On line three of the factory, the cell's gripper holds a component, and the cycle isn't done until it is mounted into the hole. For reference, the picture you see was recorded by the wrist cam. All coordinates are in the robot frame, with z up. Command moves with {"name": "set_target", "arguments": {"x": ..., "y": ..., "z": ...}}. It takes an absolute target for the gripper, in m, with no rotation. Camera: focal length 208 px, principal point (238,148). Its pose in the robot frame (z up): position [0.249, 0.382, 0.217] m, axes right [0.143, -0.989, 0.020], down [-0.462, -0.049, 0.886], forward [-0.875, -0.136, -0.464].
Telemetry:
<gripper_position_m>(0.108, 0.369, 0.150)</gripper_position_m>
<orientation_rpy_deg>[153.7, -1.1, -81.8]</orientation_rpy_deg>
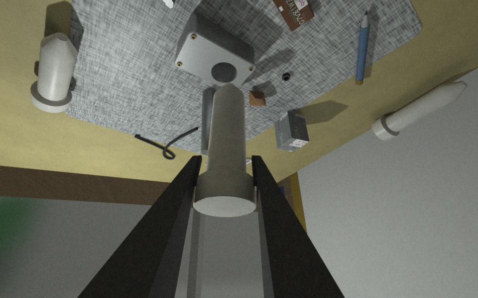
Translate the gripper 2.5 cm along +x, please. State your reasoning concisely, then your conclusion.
Now at (0.108, 0.369, 0.150)
Move by (0.025, 0.000, 0.000)
x: 0.108 + 0.025 = 0.133
y: 0.369 + 0.000 = 0.369
z: 0.150 + 0.000 = 0.150
=> {"name": "set_target", "arguments": {"x": 0.133, "y": 0.369, "z": 0.150}}
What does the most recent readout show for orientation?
[153.7, -1.1, -81.8]
